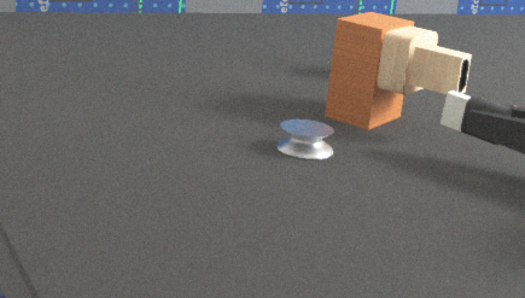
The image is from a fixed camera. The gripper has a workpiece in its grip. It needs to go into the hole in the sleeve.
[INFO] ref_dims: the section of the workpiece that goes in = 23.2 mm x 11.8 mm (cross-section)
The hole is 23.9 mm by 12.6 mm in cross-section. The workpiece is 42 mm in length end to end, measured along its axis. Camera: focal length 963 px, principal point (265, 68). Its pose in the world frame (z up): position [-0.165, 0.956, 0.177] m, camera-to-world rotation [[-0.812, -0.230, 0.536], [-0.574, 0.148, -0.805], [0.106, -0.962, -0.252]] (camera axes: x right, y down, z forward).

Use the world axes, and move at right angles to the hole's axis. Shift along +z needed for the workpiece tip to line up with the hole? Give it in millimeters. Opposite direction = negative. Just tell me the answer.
16.8

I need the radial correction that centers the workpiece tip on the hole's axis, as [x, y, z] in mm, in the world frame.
[0.0, -27.6, 16.8]

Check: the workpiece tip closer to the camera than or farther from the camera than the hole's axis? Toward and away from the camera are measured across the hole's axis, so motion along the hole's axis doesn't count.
Closer

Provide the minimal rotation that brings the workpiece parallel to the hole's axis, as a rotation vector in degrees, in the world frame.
[0, 4, 0]

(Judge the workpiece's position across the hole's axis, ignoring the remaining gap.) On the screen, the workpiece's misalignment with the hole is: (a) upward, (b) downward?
(b) downward

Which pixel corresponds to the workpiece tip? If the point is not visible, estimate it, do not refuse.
(447, 106)

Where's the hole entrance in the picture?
(463, 75)

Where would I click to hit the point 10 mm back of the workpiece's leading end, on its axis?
(460, 111)

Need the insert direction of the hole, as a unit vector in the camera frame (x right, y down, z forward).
[-0.81, -0.23, 0.54]

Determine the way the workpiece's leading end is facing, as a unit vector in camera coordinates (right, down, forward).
[-0.80, -0.30, 0.52]

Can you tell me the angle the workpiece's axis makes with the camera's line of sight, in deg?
69.5°

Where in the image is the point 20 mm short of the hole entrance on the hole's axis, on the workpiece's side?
(490, 82)

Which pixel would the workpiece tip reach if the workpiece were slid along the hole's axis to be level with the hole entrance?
(443, 105)
